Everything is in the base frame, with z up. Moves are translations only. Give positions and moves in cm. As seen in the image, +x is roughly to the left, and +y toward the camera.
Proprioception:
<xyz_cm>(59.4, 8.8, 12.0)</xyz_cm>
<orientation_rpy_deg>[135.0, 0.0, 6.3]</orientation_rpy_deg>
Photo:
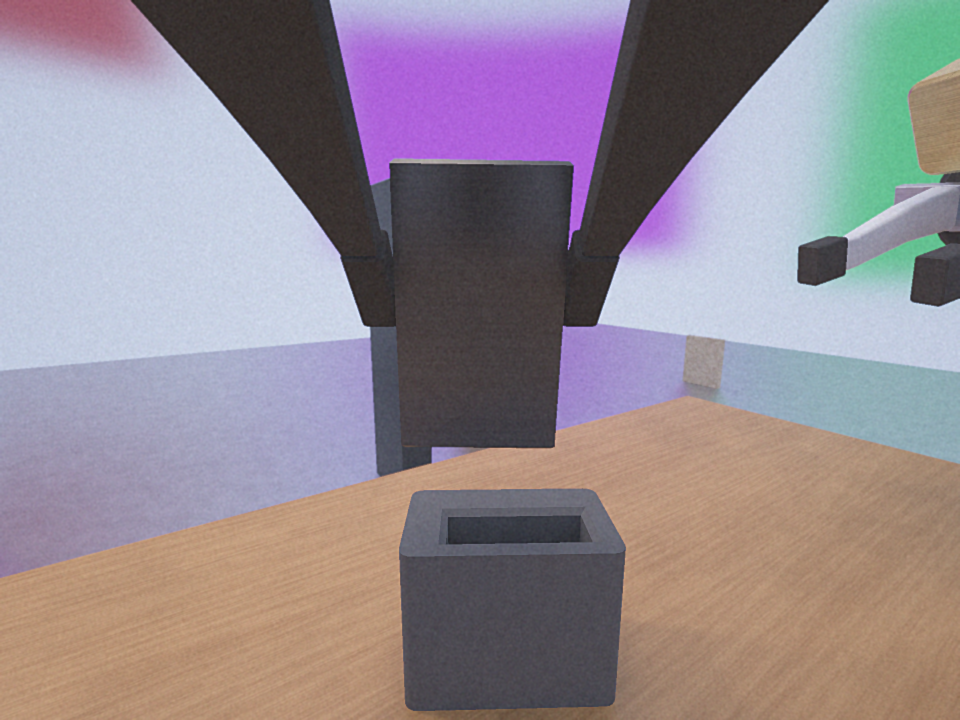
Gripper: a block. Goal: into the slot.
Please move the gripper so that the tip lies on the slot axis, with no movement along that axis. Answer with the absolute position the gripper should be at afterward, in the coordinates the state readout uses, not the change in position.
(58.3, 7.7, 12.0)
